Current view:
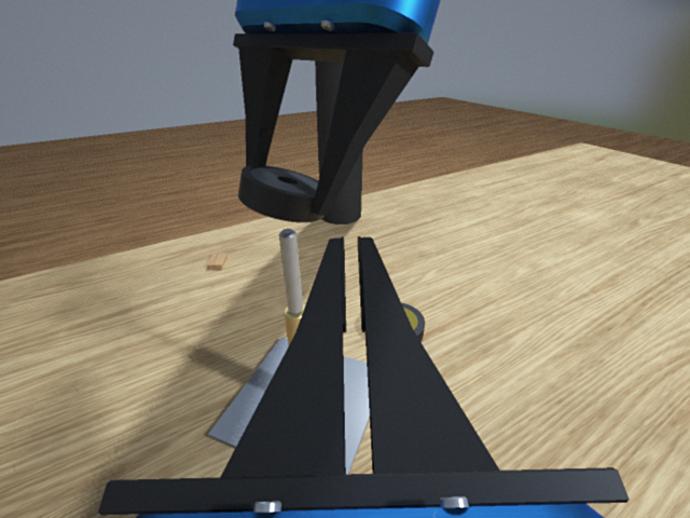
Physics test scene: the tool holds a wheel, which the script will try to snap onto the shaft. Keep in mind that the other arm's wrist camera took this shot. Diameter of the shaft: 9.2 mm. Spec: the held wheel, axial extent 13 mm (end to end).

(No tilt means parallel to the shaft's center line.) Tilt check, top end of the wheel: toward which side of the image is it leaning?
Right

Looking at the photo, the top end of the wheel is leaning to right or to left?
right

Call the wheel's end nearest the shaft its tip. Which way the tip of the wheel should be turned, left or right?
It should be turned to the right.

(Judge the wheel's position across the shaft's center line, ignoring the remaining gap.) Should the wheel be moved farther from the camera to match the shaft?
Yes

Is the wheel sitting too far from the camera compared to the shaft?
No

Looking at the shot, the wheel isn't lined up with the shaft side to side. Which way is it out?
Left

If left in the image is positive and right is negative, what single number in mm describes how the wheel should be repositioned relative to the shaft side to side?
-1.1 mm

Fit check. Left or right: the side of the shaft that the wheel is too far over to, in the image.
Left

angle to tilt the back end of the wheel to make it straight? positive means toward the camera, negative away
+4°

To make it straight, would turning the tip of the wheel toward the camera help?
No
